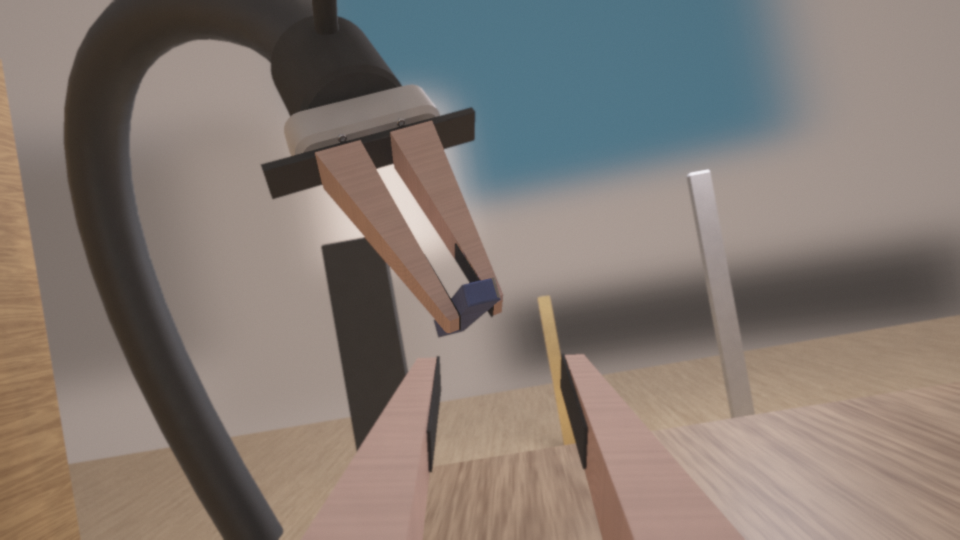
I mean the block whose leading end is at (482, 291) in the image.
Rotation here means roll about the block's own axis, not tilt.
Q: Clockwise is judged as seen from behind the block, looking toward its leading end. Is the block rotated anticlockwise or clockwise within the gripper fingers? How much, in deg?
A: 8° anticlockwise
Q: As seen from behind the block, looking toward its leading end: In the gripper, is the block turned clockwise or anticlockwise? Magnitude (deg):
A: 8° anticlockwise
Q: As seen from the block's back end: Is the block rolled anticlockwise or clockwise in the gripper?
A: anticlockwise
